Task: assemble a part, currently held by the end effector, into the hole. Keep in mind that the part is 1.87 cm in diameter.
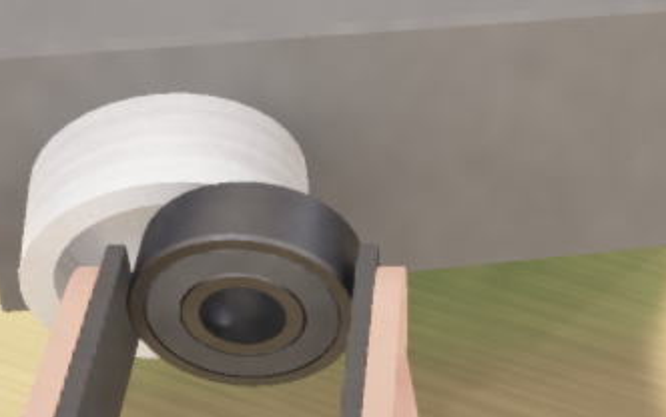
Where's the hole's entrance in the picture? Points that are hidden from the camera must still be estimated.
[169, 274]

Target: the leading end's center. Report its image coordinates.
[253, 259]

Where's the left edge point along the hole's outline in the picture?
[53, 282]

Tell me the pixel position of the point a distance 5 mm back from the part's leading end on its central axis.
[244, 308]

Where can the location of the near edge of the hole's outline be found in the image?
[166, 203]

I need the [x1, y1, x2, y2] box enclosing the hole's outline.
[53, 203, 280, 339]

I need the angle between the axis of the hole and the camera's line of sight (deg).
54.1

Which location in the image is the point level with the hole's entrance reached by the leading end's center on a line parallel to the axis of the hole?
[252, 233]

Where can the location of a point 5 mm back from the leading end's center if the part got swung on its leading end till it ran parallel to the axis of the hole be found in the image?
[255, 311]

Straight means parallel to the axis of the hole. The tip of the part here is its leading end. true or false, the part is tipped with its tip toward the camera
false

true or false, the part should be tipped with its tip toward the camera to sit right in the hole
true

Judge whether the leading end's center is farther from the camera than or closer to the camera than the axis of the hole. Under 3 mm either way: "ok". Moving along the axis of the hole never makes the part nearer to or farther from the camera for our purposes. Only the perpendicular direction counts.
Closer

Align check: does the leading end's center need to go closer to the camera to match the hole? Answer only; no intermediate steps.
No

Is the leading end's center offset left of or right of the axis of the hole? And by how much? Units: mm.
7.0 mm right

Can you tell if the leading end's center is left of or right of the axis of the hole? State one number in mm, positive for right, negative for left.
7.0

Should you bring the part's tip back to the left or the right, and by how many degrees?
The left, 10.1°
